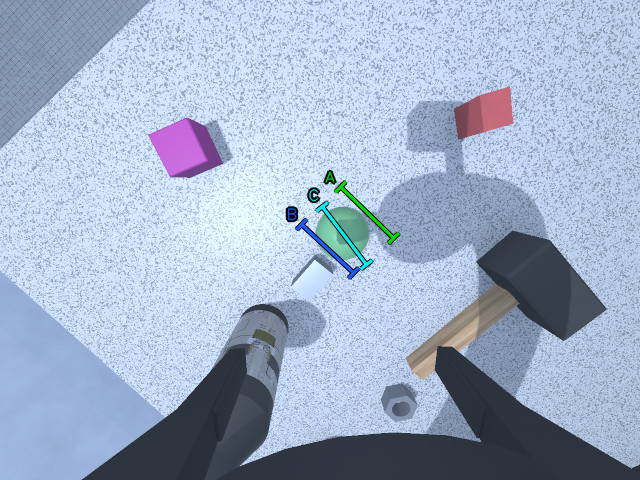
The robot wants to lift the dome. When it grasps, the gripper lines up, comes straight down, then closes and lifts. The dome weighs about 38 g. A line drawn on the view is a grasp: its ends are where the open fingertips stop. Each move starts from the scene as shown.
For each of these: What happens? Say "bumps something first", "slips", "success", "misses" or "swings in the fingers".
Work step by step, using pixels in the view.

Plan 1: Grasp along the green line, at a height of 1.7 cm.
Open fingertips: (340, 186) and (393, 238)
Way in: clear.
Between the pads: nothing. They close 0.4 cm to the side of it.
Answer: misses

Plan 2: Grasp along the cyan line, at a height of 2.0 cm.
Open fingertips: (322, 206) and (366, 264)
Way in: clear.
The fingers overlap it by 1.1 cm from their tips.
They meet a corner or a slope.
That's too steep for friction to hold.
Answer: slips
